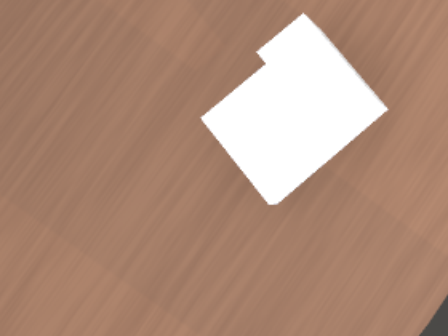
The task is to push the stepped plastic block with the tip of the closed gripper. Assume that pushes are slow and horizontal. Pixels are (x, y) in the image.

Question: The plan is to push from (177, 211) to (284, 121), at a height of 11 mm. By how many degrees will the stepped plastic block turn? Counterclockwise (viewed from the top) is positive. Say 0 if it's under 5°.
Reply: 0
